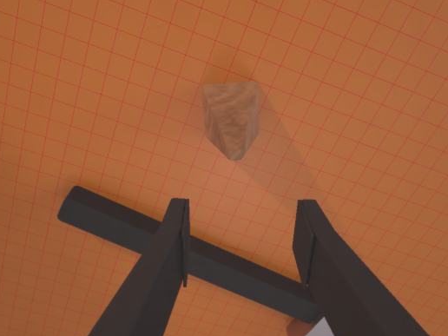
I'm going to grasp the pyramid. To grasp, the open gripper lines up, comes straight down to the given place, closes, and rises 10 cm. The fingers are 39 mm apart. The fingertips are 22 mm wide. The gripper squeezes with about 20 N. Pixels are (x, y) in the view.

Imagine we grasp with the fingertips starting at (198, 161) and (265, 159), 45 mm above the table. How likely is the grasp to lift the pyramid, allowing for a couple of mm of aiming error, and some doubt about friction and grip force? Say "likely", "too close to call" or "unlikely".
likely
